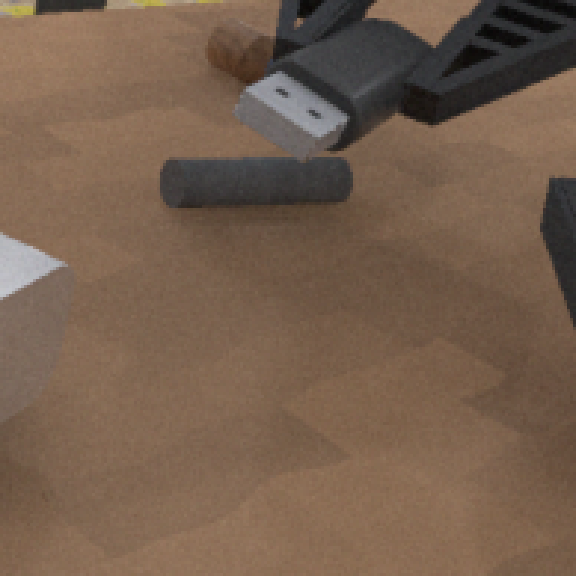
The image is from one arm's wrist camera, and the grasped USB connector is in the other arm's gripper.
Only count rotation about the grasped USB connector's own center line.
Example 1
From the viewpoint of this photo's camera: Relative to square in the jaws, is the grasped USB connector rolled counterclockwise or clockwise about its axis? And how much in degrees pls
clockwise, 13.3°
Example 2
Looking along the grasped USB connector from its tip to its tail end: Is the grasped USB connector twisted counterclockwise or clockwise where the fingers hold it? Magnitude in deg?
clockwise, 13.3°
